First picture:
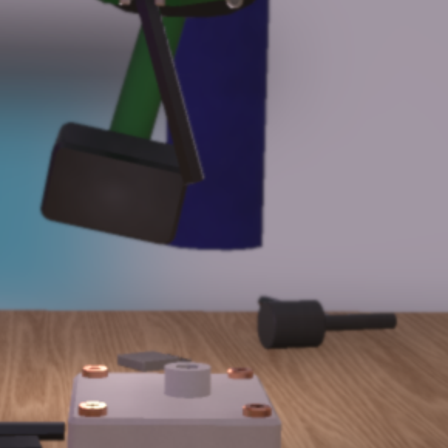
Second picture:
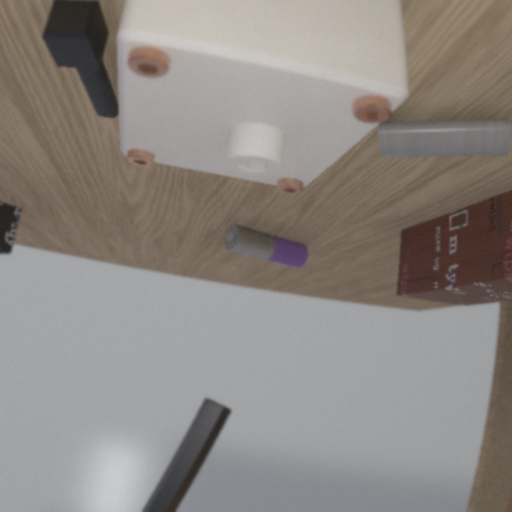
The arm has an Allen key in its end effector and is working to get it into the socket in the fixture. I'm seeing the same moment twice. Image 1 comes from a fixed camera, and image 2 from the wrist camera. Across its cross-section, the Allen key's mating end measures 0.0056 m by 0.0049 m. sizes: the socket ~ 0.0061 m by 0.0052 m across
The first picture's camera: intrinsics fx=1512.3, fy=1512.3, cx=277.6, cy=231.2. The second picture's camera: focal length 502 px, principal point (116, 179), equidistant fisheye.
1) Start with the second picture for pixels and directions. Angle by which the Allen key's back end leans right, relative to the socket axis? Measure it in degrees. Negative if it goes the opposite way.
-16

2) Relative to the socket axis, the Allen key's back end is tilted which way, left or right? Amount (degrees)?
16° left

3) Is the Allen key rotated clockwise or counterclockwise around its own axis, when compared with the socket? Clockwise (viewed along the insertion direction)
Clockwise

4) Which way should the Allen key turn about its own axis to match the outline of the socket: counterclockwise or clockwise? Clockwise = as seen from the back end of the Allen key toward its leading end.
Counterclockwise

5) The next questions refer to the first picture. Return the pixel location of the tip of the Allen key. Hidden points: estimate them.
(194, 182)

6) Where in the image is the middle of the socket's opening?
(187, 366)

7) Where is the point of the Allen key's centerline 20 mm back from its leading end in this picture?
(173, 102)

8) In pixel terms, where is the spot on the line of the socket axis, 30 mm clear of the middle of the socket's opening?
(190, 245)

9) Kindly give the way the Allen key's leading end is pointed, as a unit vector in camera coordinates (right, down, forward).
[0.25, 0.96, 0.12]

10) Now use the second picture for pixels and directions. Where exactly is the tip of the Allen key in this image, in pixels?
(219, 403)

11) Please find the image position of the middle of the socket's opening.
(253, 166)

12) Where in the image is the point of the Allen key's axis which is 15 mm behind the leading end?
(180, 474)

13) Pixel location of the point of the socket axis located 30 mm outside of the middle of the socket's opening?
(231, 320)

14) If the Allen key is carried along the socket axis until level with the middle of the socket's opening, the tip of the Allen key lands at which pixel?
(256, 166)

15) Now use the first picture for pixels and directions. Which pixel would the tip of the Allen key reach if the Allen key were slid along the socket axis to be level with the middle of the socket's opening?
(190, 366)

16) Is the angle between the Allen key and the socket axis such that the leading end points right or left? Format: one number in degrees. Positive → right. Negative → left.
16

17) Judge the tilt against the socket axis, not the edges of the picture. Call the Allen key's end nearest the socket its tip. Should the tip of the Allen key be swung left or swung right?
It should be swung left.

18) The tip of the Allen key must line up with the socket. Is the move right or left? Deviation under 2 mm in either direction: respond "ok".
ok
